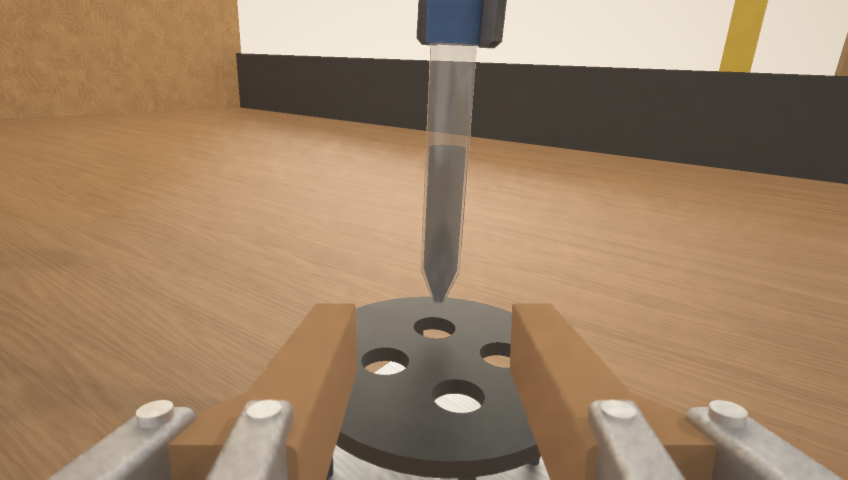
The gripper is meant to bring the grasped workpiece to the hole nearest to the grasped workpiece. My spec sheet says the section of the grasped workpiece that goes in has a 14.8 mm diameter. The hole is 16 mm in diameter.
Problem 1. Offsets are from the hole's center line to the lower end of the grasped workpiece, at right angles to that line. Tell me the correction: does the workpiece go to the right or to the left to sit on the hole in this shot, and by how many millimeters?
To the left, 0.9 millimeters
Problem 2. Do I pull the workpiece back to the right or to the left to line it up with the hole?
left
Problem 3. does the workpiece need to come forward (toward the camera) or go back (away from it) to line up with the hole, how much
forward, 3.1 mm
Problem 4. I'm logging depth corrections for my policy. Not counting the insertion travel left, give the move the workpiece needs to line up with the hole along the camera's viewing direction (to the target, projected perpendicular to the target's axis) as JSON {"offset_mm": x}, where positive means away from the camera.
{"offset_mm": -3.1}
